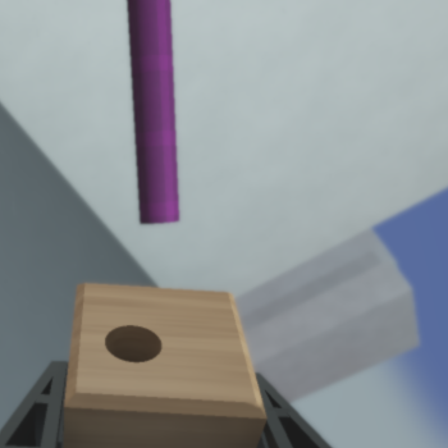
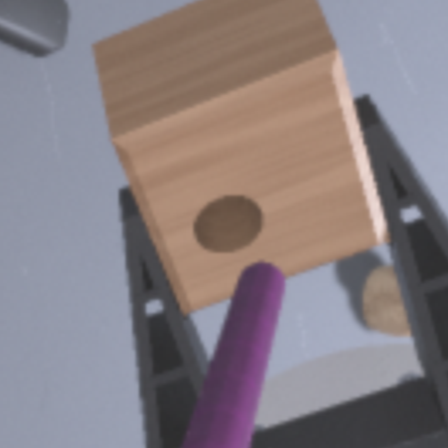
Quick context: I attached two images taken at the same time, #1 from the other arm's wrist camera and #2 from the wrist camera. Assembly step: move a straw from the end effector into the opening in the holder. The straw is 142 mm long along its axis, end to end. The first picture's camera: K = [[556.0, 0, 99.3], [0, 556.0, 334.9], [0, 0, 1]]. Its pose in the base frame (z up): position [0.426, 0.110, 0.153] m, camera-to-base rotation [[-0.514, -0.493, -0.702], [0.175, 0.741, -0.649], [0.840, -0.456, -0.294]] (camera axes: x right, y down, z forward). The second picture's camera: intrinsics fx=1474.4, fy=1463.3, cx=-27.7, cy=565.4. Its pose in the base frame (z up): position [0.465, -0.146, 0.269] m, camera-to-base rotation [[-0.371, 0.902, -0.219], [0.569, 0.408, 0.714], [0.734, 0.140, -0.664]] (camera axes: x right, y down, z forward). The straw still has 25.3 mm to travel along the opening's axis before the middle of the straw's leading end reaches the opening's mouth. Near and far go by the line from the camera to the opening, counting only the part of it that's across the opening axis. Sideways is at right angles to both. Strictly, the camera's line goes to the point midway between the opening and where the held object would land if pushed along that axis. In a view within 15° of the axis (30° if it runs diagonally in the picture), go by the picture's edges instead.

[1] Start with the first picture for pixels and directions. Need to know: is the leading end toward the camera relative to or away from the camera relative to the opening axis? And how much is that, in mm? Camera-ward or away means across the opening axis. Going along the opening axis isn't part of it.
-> away, 5.8 mm
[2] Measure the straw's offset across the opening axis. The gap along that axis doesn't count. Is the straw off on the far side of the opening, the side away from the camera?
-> Yes
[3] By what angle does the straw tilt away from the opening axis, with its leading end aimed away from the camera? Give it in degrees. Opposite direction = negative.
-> -24
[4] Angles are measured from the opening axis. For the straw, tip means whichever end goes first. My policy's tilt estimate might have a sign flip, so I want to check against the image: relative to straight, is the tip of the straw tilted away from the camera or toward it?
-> The tip is tilted toward the camera.
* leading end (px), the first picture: (159, 222)
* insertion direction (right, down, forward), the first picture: [-0.05, 0.77, 0.64]
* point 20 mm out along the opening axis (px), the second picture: (248, 295)
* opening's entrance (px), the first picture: (133, 343)
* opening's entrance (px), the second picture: (228, 224)
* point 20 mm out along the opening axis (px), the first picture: (143, 261)
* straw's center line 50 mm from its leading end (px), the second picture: (229, 397)
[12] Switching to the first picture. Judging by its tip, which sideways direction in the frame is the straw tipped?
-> Right
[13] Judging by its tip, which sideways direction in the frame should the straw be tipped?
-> Left
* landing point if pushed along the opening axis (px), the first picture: (145, 327)
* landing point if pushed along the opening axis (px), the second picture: (234, 194)
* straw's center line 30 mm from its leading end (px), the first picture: (151, 48)
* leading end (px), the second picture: (261, 285)
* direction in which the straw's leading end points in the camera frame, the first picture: [0.08, 0.97, 0.25]
